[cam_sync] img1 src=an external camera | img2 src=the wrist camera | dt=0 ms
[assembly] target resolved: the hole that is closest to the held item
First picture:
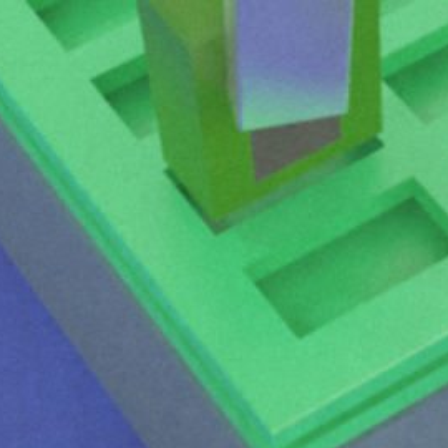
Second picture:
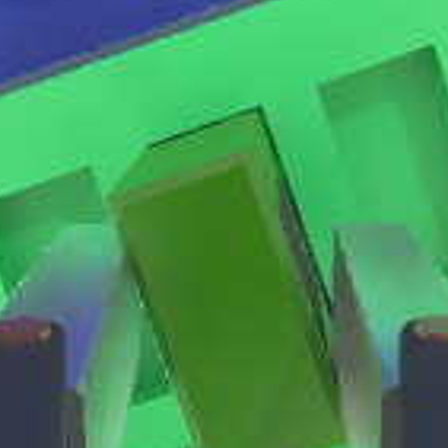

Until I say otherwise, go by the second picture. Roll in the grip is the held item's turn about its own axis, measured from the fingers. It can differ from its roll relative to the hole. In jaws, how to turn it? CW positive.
+19°
